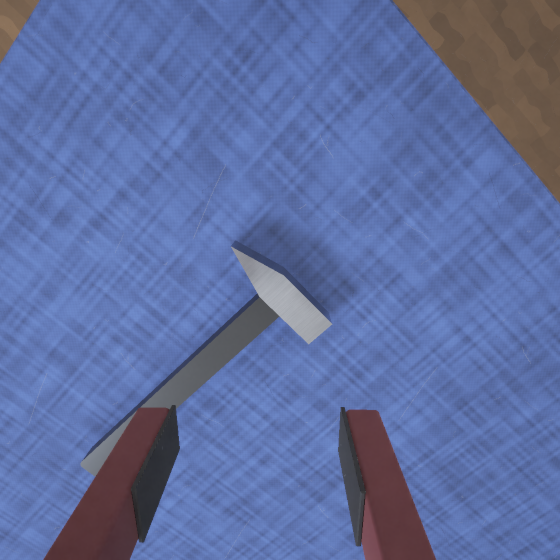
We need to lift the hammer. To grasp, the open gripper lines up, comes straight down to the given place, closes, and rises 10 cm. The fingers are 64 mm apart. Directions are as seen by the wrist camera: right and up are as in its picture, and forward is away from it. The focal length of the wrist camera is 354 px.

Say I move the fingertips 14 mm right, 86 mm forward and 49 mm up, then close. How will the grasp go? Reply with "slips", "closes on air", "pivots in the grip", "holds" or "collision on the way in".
holds

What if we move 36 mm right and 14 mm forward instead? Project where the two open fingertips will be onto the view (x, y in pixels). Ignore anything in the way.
(270, 414) and (417, 415)

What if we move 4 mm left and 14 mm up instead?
(168, 391) and (329, 393)

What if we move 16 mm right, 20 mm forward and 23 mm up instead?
(225, 357) and (366, 358)
